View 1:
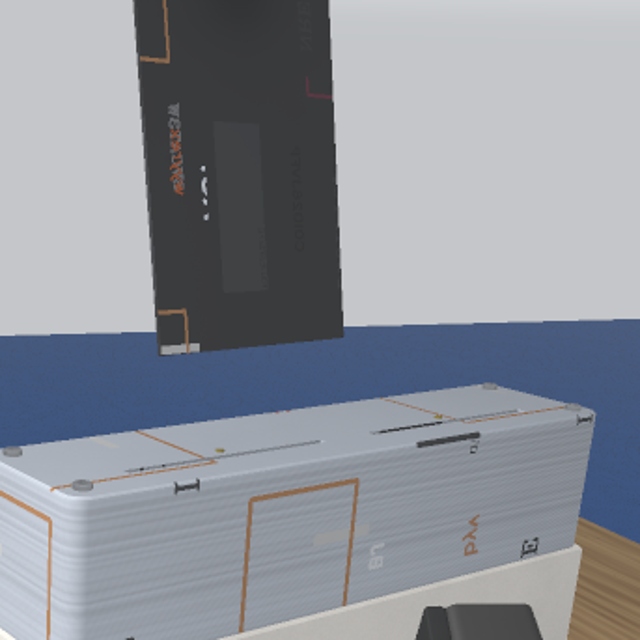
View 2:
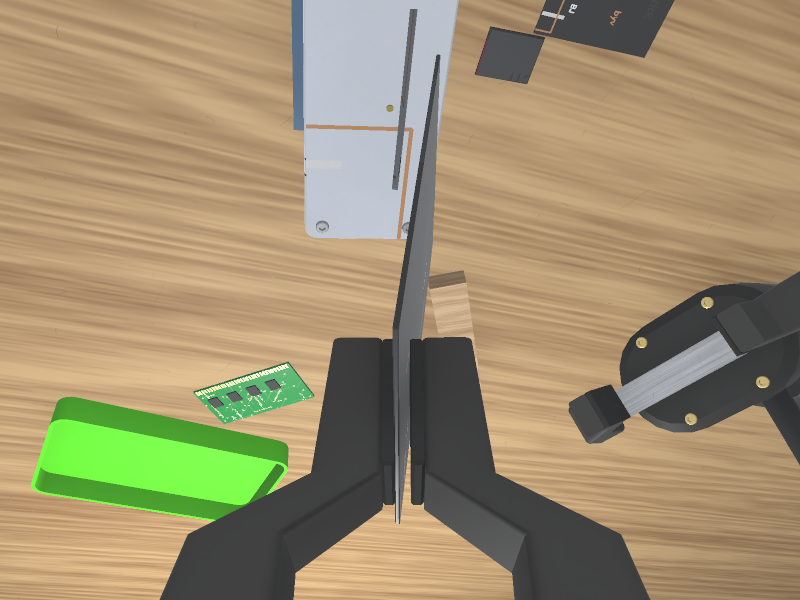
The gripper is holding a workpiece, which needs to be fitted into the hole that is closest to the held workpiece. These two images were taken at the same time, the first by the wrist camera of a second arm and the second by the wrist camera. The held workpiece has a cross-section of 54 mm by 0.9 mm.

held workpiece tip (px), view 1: (257, 346)
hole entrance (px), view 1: (230, 455)
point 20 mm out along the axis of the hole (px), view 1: (236, 364)
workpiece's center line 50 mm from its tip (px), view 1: (242, 95)
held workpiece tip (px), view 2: (434, 157)
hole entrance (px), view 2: (403, 108)
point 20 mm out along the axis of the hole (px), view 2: (410, 148)
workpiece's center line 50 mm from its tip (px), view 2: (416, 292)
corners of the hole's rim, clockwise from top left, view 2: (409, 10), (417, 11), (398, 188), (391, 188)
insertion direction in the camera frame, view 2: [-0.08, -0.70, 0.71]
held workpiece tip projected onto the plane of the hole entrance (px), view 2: (423, 107)
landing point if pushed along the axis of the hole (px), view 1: (248, 461)
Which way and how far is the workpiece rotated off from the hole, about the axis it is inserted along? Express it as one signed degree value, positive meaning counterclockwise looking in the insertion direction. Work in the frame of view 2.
+5°
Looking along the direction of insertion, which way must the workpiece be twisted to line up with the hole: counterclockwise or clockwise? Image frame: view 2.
clockwise
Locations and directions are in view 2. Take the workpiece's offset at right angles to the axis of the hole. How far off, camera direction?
1.2 mm too far from the camera.
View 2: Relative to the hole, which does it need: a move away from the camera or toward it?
toward
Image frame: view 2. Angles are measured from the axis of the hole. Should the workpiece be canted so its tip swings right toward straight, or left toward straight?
Left
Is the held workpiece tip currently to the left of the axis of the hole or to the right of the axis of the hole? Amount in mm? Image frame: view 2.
right, 5.5 mm
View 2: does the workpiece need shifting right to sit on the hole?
no
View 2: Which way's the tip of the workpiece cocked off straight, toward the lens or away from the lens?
Away
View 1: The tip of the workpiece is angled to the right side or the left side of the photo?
It is angled to the right side.
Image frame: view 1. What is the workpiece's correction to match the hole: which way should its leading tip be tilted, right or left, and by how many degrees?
Left, 7 degrees
